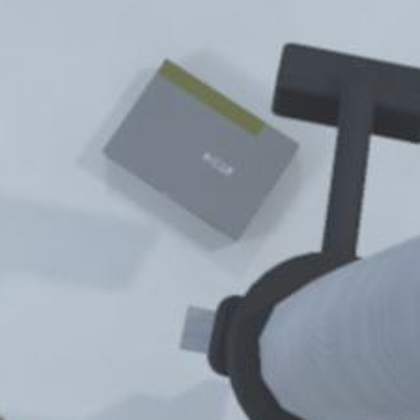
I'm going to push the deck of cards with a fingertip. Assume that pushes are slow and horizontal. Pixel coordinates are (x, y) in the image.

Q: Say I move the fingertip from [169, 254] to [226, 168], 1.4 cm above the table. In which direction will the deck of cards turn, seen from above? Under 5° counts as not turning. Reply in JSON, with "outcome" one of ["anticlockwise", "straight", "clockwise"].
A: {"outcome": "anticlockwise"}
